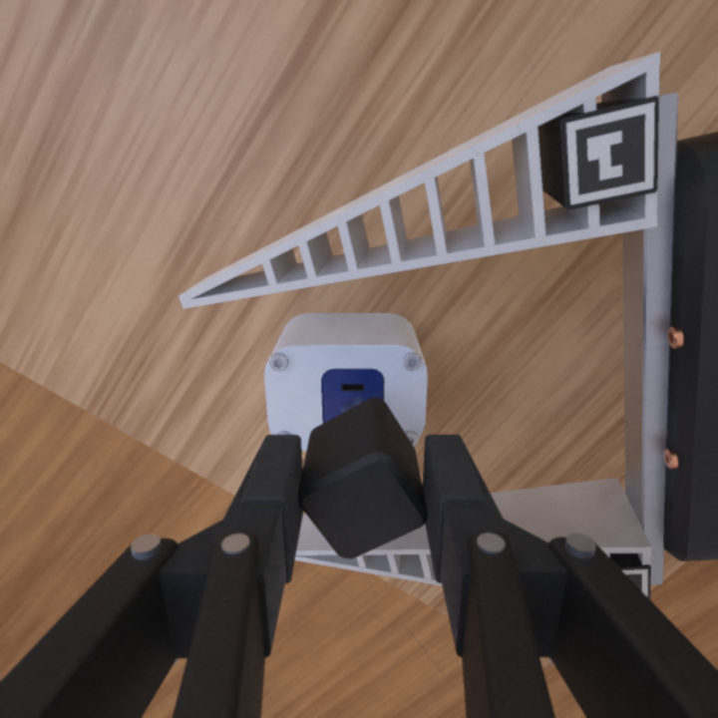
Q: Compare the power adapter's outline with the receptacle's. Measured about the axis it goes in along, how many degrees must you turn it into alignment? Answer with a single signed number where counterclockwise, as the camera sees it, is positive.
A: -30.4 degrees
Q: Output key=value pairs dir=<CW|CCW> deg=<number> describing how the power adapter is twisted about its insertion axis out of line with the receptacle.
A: dir=CCW deg=30.4
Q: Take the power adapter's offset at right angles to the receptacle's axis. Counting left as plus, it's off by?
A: -3.3 mm
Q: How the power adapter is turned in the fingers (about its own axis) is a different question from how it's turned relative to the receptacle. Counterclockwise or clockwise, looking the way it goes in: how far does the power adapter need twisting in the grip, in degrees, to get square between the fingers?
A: clockwise, 30.4 degrees
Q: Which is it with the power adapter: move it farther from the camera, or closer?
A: Move it farther from the camera, 1.1 mm.
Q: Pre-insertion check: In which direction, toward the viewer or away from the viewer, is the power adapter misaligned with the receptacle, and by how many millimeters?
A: Toward the viewer, 1.1 mm
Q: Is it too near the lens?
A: Yes
